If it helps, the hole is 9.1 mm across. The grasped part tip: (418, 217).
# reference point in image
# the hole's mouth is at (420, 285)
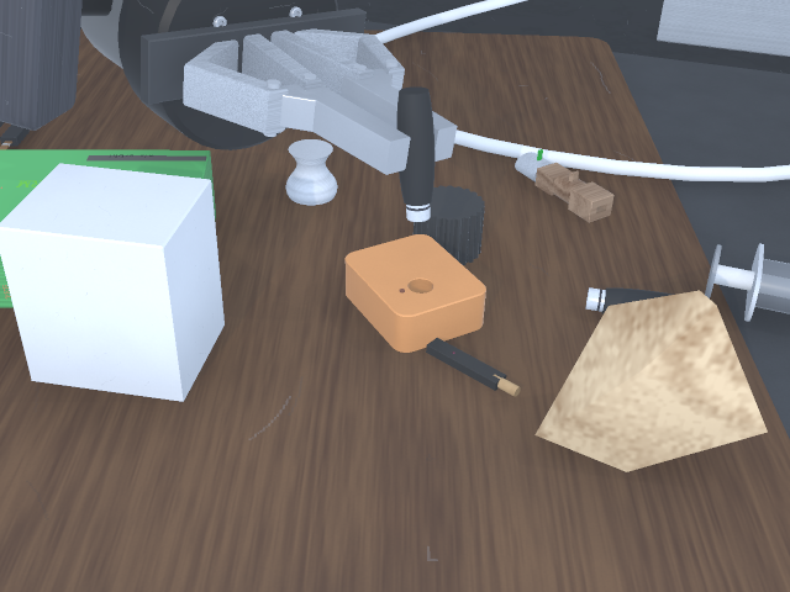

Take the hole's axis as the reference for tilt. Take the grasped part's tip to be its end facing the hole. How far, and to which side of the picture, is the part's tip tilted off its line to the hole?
4° to the right
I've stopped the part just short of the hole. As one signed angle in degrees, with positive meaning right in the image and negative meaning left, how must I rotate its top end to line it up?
4°
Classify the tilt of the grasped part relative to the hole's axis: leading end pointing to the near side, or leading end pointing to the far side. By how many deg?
Near side, 8 deg
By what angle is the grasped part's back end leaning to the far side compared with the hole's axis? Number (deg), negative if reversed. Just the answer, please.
+8
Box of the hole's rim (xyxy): [408, 278, 433, 292]
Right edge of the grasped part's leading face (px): (430, 217)
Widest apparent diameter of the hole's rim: 26 px
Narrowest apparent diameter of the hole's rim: 14 px
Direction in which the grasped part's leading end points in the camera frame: [0.04, 0.89, 0.45]
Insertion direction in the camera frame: [-0.03, 0.82, 0.57]
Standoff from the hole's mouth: 27 mm
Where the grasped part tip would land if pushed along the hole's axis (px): (415, 284)
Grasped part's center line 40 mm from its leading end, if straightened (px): (423, 107)
